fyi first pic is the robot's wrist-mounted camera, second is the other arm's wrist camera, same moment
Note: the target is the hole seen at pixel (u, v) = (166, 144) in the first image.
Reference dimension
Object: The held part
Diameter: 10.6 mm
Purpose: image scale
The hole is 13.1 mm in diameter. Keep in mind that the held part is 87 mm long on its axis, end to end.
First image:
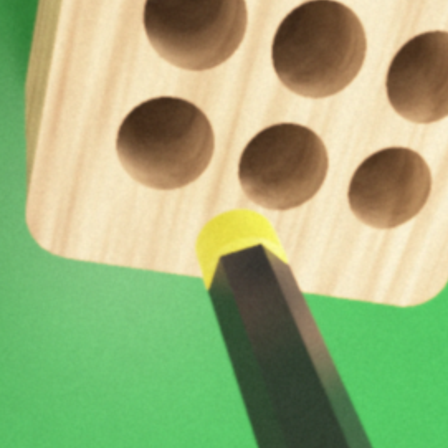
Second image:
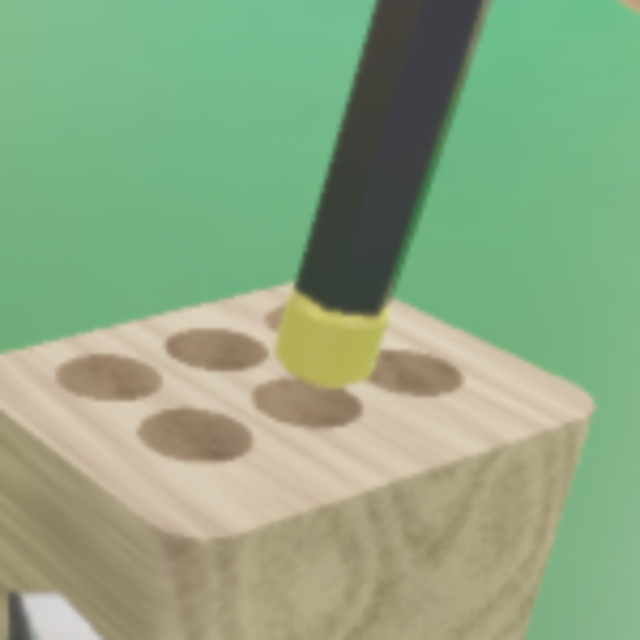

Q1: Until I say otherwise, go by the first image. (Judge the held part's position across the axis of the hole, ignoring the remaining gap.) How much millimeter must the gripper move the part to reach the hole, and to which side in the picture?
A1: 3 mm to the left
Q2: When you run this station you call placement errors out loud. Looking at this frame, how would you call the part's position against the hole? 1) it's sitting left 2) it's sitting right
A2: 2
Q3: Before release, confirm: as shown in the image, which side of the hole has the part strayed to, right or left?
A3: Right
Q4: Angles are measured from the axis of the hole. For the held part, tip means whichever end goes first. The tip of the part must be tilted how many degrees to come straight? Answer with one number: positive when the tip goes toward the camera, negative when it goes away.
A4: -7°
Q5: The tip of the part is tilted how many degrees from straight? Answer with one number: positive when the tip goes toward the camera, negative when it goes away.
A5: +7°
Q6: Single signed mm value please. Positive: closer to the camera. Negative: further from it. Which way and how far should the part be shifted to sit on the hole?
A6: 12
